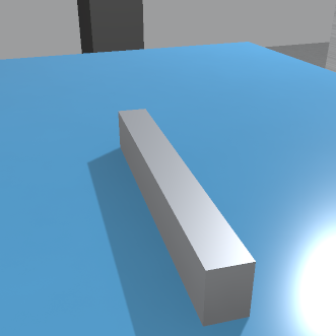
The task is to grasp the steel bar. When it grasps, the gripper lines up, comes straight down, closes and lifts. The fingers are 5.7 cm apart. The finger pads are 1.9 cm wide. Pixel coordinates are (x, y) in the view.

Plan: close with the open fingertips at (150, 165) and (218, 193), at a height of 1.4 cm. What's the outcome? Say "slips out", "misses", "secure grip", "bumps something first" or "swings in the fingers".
bumps something first
